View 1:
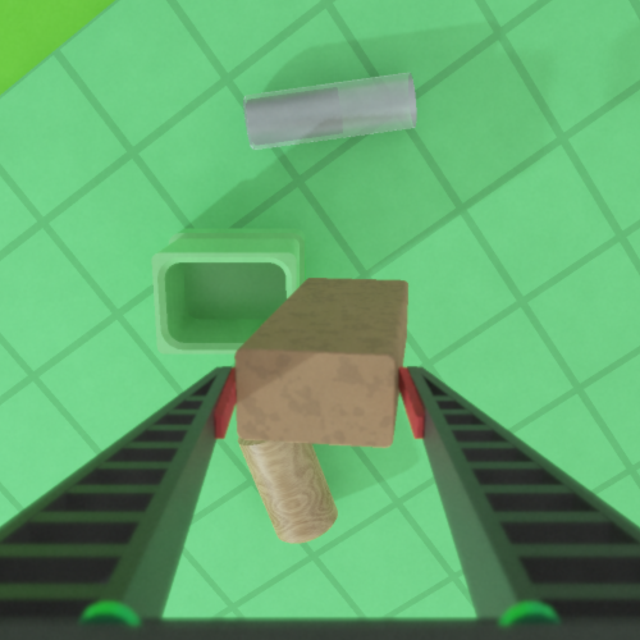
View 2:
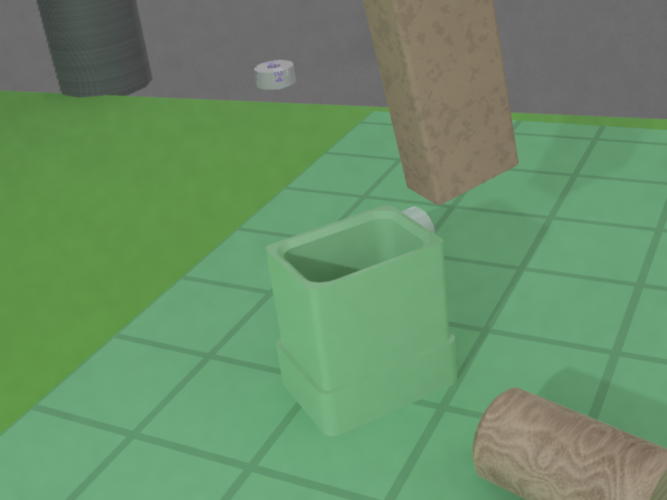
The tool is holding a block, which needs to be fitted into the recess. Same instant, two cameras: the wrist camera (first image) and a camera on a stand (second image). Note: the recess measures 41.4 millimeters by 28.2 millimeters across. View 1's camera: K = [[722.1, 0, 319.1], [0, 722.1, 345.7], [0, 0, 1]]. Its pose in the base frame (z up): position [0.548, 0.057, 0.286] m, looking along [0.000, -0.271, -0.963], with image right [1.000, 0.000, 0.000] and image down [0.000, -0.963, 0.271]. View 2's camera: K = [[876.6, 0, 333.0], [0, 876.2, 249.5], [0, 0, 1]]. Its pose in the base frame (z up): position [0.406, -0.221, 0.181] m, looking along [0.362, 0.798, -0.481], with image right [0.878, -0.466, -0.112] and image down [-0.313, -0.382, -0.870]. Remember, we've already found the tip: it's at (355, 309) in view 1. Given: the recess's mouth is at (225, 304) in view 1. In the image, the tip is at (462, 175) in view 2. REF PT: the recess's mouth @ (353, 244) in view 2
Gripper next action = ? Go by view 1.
Tilt the block's rear end 9 degrees to the right, pivoting on its tip. Move the block 44.0 mm to the left. Then slide it straight in.
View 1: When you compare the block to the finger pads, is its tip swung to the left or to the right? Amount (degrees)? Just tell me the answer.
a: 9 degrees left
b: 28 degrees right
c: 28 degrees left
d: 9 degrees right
d
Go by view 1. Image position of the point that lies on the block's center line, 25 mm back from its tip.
(347, 327)
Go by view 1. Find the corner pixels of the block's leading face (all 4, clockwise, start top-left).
(305, 277), (408, 280), (406, 341), (305, 337)
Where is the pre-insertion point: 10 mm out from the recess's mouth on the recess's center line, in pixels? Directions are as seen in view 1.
(221, 311)
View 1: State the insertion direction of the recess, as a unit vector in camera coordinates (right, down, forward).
[0.00, -0.27, 0.96]
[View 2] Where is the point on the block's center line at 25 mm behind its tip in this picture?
(449, 108)
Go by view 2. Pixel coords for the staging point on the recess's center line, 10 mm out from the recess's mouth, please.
(349, 216)
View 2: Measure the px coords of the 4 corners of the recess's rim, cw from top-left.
(277, 247), (385, 210), (430, 240), (316, 282)
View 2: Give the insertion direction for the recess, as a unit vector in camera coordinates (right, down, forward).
[0.11, 0.87, 0.48]
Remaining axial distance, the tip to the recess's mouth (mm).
10.6 mm
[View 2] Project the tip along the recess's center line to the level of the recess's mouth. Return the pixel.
(463, 203)
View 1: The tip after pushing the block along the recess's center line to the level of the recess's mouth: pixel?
(354, 302)
